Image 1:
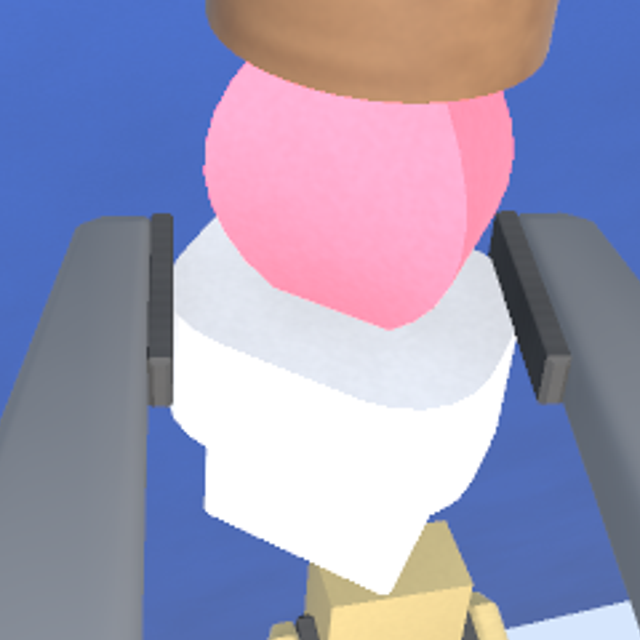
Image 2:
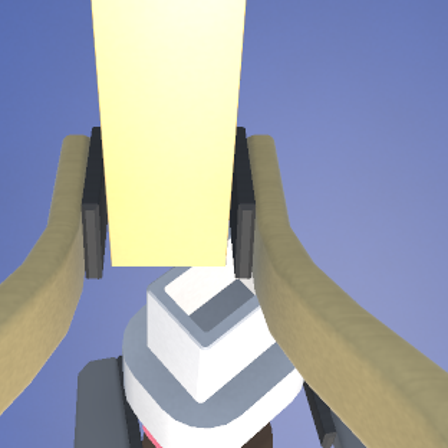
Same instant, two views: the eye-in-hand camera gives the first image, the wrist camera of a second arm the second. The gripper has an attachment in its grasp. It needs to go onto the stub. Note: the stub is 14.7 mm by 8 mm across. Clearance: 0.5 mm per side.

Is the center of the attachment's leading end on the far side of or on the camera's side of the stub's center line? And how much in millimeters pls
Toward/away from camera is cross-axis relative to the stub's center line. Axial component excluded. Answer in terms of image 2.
Far side, 1.0 mm

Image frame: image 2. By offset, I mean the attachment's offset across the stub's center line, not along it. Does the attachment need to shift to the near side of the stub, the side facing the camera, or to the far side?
near

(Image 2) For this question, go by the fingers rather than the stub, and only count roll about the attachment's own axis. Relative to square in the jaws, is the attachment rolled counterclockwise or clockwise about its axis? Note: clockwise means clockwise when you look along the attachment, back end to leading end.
Clockwise

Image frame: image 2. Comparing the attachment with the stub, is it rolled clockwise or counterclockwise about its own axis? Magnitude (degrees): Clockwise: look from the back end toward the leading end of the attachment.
Clockwise, 40 deg

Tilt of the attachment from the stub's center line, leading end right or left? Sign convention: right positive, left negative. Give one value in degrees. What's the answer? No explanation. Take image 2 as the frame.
1
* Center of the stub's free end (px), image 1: (390, 562)
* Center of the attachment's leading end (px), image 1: (318, 507)
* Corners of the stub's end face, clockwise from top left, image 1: (310, 541), (445, 520), (473, 585), (331, 607)
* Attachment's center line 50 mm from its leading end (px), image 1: (368, 64)
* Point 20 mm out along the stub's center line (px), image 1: (410, 428)
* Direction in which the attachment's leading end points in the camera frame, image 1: [0.00, 0.83, 0.56]
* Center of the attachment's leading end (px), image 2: (225, 278)
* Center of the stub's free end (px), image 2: (168, 240)
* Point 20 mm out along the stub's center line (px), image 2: (168, 321)
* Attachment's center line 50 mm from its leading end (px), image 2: (208, 433)
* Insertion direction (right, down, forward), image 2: [0.00, -0.73, -0.68]
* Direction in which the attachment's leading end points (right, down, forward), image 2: [0.02, -0.72, -0.69]
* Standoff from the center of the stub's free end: 9.7 mm
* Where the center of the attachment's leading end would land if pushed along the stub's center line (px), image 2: (229, 237)
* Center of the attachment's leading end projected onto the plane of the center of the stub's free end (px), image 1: (313, 570)

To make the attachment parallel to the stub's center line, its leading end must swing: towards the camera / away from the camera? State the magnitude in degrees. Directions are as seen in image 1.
Away, 1 deg

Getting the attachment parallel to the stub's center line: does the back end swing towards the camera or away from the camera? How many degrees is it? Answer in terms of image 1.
Towards, 1 deg
